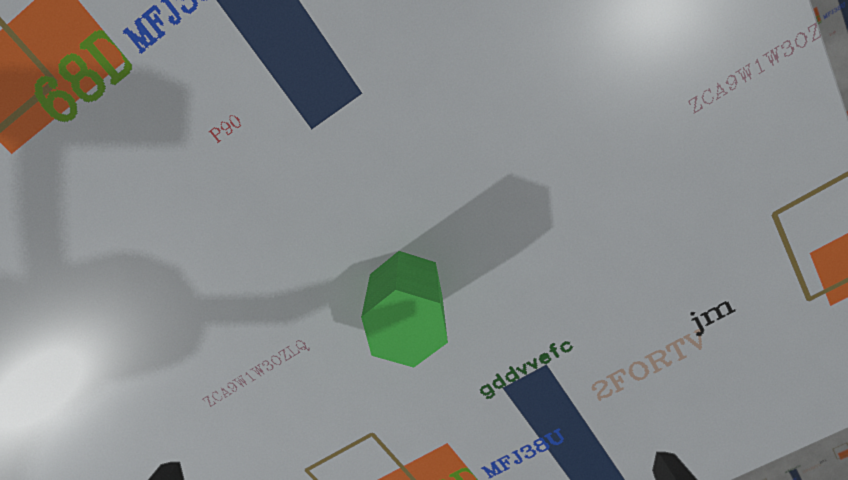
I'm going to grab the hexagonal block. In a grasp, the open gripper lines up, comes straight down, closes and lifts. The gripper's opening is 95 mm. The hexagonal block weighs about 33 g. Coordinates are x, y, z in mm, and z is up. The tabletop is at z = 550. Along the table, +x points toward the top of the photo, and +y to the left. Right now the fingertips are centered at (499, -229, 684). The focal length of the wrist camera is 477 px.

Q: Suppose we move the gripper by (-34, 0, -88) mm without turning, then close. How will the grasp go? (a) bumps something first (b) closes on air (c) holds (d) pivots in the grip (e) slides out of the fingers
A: b
